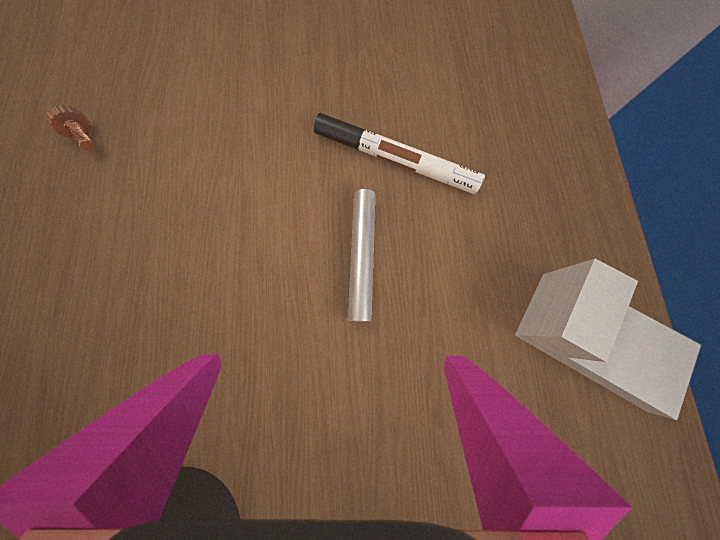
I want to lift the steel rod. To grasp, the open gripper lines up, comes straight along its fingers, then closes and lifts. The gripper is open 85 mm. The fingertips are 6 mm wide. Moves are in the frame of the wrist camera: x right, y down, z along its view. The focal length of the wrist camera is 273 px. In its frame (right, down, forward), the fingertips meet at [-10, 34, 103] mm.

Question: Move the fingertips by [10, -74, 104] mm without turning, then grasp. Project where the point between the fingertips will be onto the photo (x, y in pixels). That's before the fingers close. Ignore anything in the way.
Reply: [359, 217]

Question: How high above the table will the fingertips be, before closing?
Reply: 9 mm

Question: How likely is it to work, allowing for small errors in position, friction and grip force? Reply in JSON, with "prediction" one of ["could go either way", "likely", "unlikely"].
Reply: {"prediction": "likely"}
